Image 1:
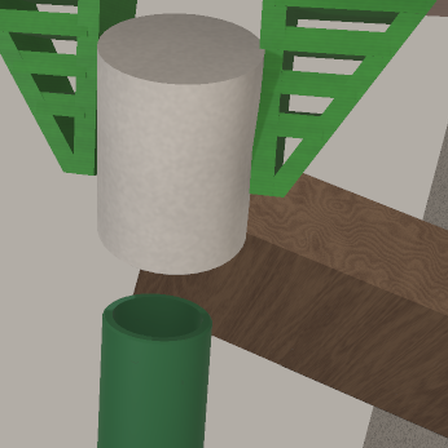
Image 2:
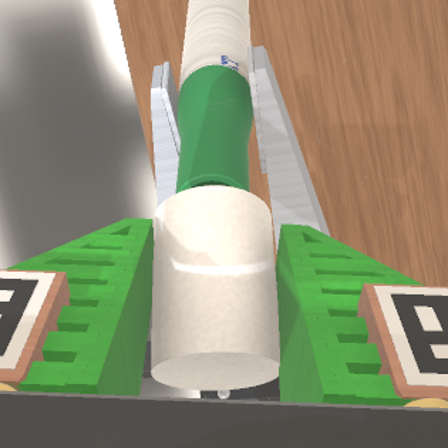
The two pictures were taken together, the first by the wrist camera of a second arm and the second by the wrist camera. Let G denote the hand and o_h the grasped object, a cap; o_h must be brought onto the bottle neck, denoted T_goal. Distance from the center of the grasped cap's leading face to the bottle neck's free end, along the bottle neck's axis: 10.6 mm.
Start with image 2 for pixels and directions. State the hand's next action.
Tilt the cap's back end 3 degrees left and 16 degrees toward the camera, pivoting on its leading end. Move the cap 5.5 mm away from the camera. Then guide it straight on.
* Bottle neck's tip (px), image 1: (157, 316)
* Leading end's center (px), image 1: (171, 228)
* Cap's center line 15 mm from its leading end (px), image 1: (175, 134)
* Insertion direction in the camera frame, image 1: [-0.03, 0.97, 0.23]
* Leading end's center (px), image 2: (212, 221)
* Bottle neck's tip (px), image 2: (212, 207)
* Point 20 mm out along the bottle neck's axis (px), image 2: (210, 282)
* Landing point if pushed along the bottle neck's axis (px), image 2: (213, 183)
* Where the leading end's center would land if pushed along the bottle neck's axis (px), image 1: (167, 299)
